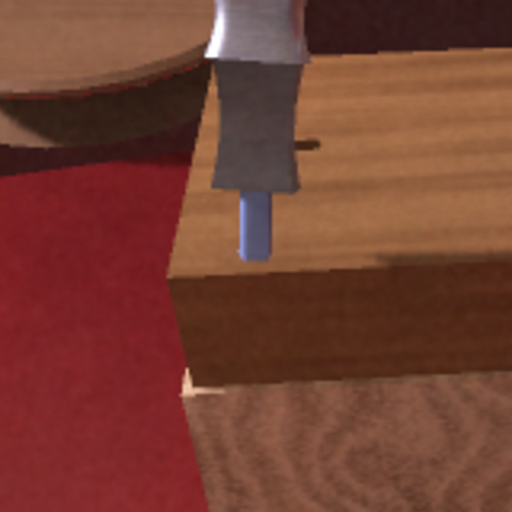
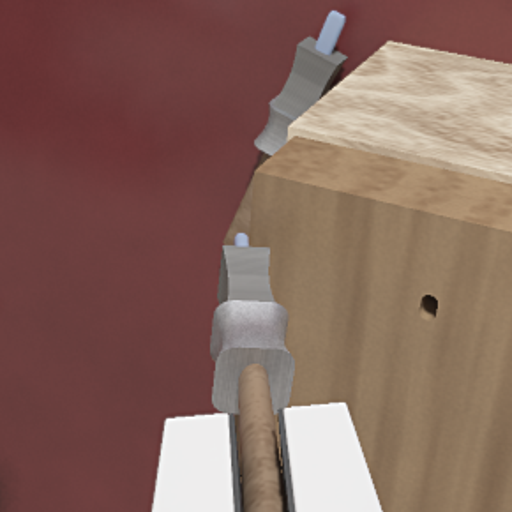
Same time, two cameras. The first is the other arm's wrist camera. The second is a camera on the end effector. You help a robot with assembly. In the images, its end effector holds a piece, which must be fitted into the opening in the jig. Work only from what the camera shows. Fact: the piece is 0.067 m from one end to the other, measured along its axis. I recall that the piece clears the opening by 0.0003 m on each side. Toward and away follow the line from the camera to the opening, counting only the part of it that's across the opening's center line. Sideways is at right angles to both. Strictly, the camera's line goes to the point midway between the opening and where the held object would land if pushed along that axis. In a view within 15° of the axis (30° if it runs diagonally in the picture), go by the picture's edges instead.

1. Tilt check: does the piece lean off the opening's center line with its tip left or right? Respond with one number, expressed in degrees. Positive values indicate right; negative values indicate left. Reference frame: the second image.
-27
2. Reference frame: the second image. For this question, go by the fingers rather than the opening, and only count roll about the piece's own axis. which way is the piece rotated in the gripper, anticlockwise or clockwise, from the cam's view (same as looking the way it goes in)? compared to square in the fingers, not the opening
clockwise
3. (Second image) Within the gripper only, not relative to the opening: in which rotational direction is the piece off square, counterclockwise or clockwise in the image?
Clockwise
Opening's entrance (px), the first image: x=307, y=144
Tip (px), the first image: x=255, y=260
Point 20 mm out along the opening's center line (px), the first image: x=288, y=18
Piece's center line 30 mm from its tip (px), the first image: x=260, y=21
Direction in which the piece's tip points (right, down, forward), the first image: [-0.07, 0.96, 0.26]
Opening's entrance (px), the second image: x=428, y=307
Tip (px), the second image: x=240, y=241
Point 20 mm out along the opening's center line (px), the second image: x=394, y=366
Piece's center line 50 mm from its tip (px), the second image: x=259, y=451
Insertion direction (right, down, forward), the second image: [0.38, -0.44, 0.82]
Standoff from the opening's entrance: 2.5 mm
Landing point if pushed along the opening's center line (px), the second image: x=246, y=235
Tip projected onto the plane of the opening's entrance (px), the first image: x=257, y=275
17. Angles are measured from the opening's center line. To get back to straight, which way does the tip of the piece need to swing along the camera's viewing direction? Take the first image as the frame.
Away from the camera
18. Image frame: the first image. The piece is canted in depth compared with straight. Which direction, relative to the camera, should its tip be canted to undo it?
Away from the camera
